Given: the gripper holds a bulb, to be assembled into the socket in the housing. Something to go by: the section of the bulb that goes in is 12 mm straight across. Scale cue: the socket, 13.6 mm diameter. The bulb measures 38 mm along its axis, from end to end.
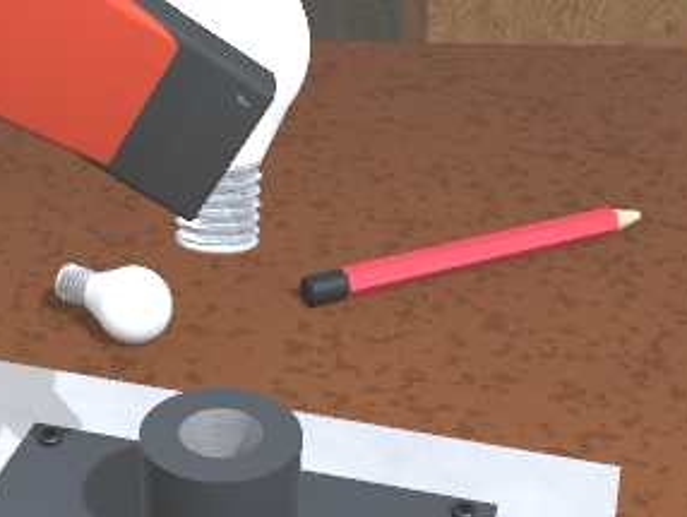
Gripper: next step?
Swing the bulb's upper end 12° nearer to the camera, pivoting on its bottom. Shift the bulb 3 mm further from the camera. Then slide it straight in.
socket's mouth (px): (220, 432)
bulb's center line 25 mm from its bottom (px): (220, 54)
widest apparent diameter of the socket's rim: 84 px
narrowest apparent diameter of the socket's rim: 49 px
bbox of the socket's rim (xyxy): [178, 408, 262, 457]
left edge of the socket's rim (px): (178, 432)
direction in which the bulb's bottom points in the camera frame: [-0.05, 0.87, 0.49]
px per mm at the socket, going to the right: 6.2
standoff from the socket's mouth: 35 mm
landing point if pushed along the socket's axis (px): (219, 443)
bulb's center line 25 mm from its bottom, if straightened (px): (215, 64)
